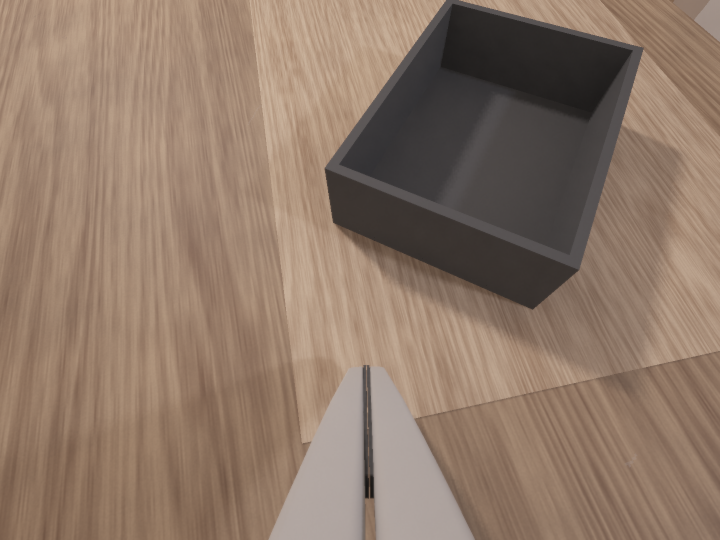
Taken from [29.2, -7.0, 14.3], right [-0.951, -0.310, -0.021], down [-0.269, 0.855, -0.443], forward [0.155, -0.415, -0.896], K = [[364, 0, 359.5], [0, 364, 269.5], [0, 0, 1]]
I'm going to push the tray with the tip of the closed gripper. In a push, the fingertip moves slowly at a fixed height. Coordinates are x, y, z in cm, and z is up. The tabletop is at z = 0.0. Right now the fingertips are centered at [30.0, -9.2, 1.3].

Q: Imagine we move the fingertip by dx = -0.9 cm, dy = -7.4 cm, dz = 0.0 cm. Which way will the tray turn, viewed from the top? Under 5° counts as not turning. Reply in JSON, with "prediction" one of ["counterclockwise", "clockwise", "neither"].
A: {"prediction": "neither"}
